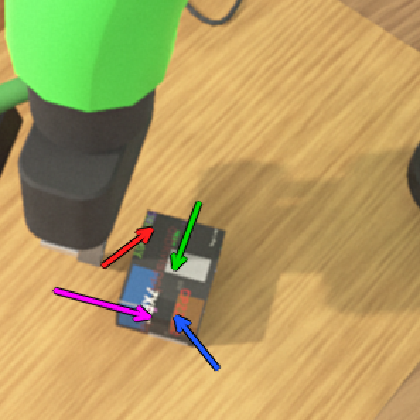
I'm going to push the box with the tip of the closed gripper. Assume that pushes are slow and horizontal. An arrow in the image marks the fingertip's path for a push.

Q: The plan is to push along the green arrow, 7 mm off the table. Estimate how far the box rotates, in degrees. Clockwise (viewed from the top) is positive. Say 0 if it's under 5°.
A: 0
